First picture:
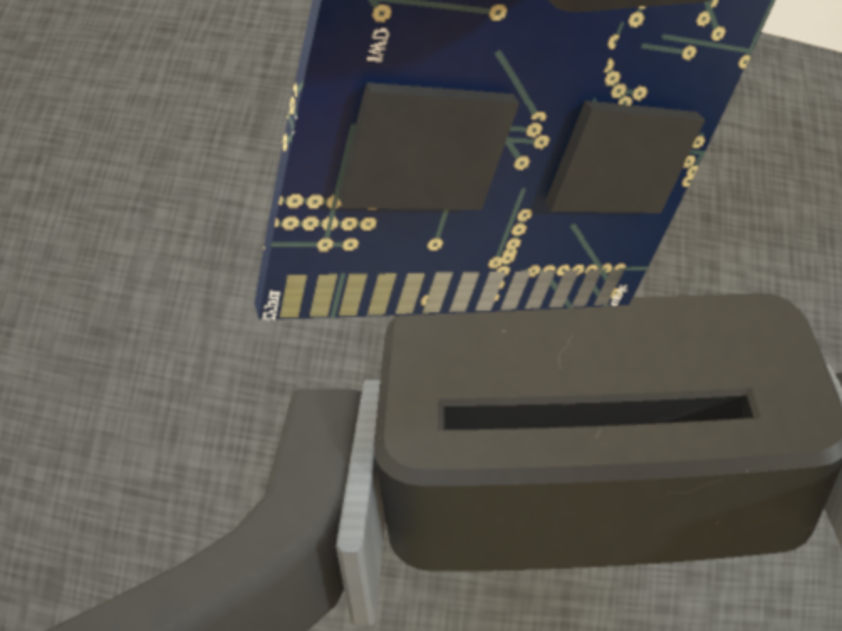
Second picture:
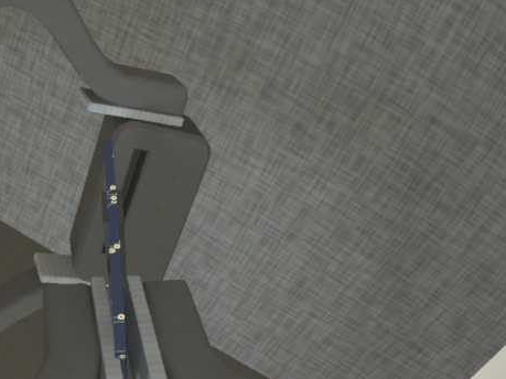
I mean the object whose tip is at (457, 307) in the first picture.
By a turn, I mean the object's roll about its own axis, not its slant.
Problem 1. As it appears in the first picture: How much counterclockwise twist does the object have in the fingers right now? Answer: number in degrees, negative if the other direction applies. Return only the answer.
7.6

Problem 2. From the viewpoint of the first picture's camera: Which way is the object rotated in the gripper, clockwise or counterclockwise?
counterclockwise
